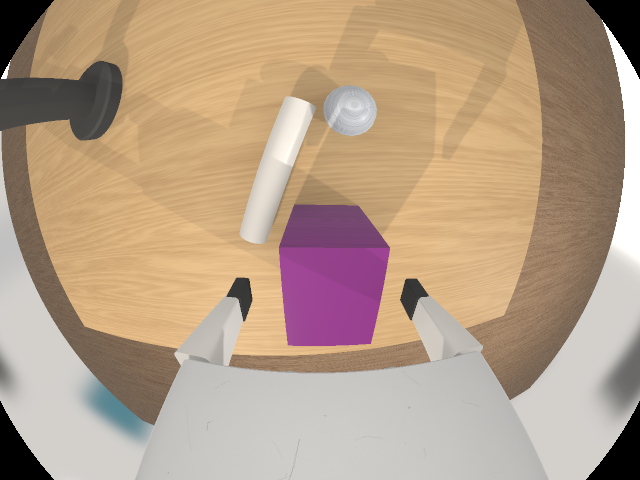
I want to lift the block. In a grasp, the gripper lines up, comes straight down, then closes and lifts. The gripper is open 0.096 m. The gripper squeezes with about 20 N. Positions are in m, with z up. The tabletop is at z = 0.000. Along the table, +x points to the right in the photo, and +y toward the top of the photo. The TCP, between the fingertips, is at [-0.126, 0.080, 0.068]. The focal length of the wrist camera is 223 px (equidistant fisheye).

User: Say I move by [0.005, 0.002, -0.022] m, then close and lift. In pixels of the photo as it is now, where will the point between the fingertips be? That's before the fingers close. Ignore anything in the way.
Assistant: [334, 270]

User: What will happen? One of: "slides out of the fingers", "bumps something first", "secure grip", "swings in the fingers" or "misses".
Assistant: secure grip

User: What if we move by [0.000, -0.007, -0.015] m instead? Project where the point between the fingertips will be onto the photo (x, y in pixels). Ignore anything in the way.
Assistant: [326, 286]

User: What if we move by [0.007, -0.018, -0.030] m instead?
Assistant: [334, 287]
